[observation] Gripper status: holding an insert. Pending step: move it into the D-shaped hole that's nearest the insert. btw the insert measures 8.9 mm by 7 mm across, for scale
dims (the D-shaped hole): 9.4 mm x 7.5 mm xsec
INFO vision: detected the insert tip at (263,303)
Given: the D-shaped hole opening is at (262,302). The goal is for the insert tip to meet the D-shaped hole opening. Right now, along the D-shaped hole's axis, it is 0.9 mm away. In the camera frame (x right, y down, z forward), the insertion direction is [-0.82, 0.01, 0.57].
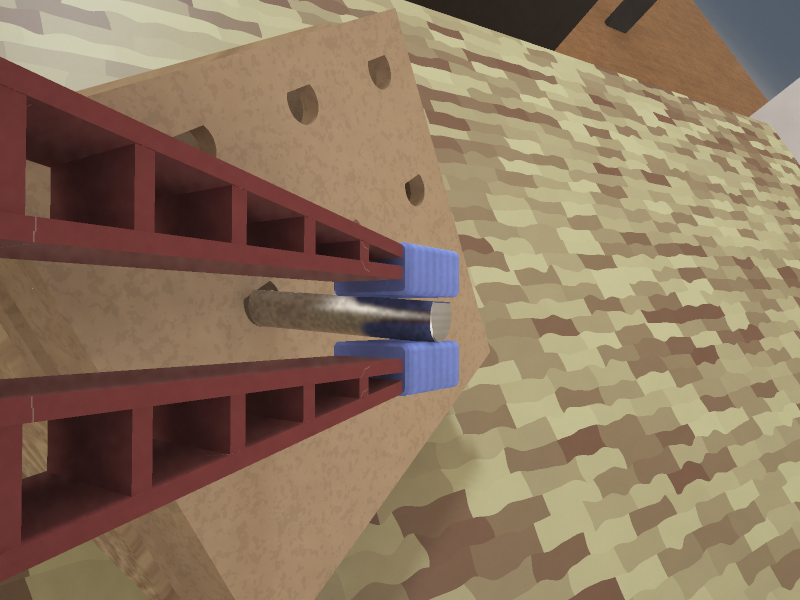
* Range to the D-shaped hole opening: 12.1 cm
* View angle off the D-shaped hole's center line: 42°
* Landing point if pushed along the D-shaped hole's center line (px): (260,303)
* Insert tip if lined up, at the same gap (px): (265,302)
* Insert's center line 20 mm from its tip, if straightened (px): (342,302)

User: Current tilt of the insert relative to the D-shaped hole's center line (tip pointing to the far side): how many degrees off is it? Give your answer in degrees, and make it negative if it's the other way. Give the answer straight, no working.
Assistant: -9

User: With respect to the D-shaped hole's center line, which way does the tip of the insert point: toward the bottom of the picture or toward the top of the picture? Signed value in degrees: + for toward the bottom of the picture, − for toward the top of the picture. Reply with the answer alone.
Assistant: -4

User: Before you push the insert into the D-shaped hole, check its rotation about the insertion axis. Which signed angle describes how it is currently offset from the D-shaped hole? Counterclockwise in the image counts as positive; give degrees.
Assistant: -31°

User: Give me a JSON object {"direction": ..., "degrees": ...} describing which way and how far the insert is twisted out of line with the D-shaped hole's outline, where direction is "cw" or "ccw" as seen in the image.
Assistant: {"direction": "cw", "degrees": 31}
